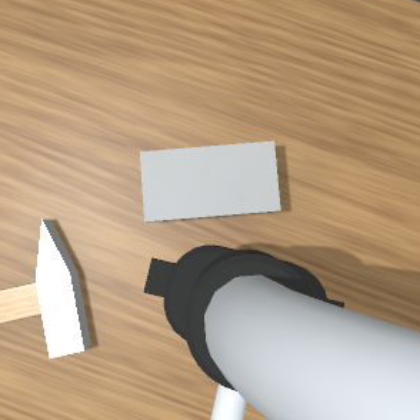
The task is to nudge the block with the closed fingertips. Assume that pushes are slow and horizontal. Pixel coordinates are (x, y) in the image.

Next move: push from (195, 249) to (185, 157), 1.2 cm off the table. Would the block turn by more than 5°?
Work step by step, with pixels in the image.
In the image, it goes mostly up.
The center of mass is at (210, 182).
The push's line passes left of the center of mass.
Pushing up, left of the center of mass, turns it clockwise.
Answer: Yes.
